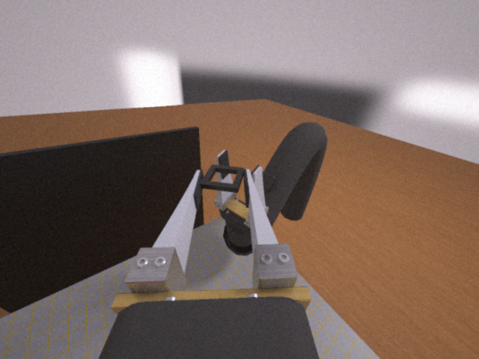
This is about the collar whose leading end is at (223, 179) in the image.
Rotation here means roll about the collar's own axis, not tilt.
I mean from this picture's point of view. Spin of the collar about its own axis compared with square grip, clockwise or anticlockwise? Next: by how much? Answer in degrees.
Clockwise, 13 deg
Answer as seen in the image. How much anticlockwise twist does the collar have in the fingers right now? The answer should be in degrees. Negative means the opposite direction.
-13
